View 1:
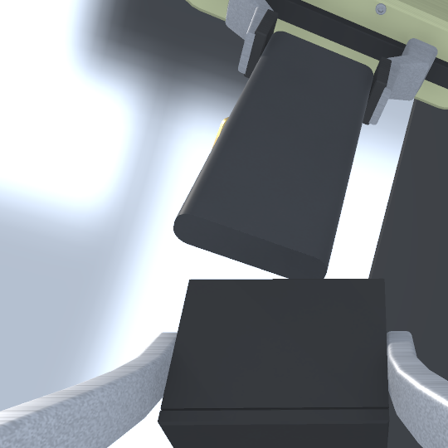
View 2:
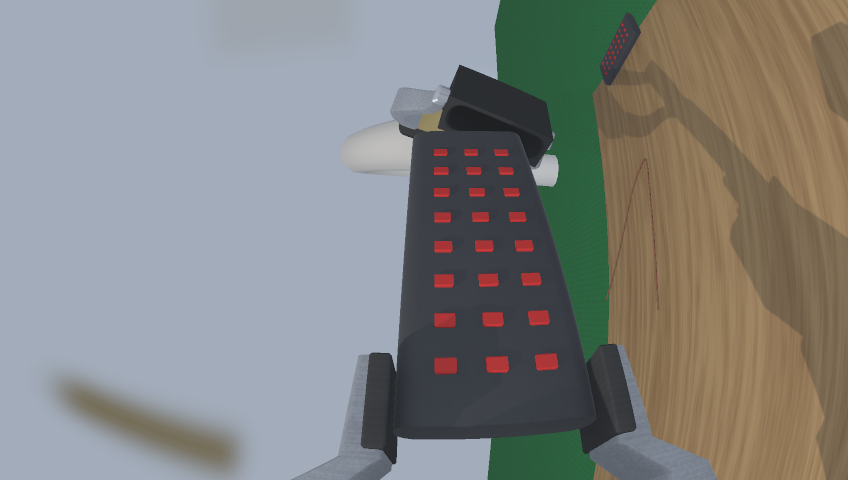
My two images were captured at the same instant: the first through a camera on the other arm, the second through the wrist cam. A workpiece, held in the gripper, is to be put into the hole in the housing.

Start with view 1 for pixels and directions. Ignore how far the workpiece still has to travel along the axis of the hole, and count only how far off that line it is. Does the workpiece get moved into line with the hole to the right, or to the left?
right

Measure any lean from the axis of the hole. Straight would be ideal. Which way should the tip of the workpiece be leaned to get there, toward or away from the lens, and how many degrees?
Away from the lens, 4°

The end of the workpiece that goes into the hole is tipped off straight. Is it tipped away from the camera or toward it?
toward

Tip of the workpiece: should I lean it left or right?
Right.
